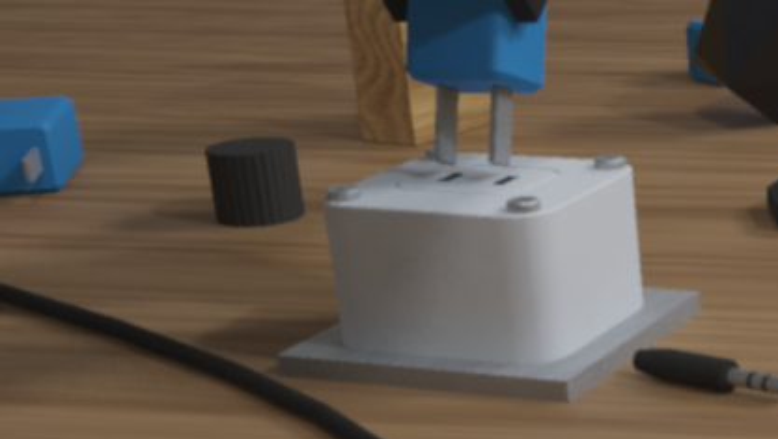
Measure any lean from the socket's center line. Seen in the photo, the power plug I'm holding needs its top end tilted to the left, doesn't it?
Yes
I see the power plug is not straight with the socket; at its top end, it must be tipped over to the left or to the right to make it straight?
It must be tipped to the left.
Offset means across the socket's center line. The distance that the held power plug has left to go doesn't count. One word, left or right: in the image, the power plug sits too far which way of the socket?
left
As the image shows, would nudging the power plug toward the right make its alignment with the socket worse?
No
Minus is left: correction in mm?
1 mm
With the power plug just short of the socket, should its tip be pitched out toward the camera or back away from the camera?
Back away from the camera
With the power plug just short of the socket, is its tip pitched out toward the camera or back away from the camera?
Out toward the camera
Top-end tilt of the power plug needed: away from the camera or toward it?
The top end needs tilting 18° toward the camera.
